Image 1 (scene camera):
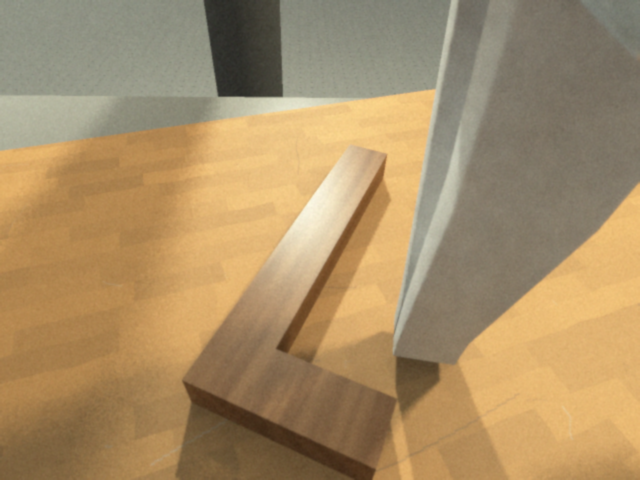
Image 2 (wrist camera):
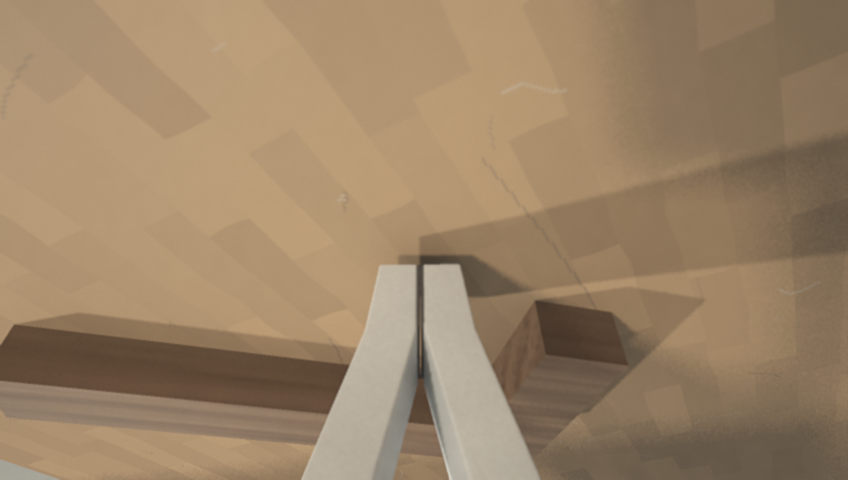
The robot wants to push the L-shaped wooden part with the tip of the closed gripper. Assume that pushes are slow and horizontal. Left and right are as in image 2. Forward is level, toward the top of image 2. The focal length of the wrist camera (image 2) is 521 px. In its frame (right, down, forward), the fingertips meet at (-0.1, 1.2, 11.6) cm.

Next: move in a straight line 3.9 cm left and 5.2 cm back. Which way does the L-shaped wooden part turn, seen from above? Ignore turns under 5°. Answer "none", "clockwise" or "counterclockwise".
counterclockwise

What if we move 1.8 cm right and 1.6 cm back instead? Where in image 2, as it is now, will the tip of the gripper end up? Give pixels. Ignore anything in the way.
(492, 335)

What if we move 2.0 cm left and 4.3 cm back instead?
(351, 391)
